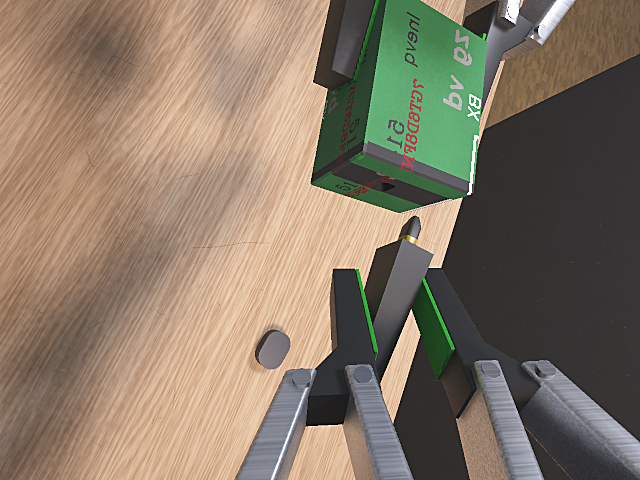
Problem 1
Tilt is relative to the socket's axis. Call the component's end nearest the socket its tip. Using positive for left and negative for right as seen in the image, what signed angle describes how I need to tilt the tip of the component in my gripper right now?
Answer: 11.5°

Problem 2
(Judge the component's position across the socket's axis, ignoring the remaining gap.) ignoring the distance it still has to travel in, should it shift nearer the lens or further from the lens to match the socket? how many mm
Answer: nearer the lens, 25.0 mm

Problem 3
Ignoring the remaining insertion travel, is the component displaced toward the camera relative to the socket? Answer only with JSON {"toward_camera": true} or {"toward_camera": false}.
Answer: {"toward_camera": false}

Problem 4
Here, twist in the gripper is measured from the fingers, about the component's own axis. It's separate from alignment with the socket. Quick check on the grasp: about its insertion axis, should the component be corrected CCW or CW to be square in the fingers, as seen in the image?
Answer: CCW

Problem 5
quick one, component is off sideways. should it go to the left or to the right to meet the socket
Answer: to the left

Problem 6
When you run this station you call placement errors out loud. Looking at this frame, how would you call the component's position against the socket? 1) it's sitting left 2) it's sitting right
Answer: 2

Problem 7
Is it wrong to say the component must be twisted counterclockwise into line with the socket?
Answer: Yes

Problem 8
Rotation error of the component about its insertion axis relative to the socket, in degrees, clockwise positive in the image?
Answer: -9.7

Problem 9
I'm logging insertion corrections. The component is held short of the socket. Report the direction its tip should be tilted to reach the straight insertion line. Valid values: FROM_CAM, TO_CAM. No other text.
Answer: TO_CAM
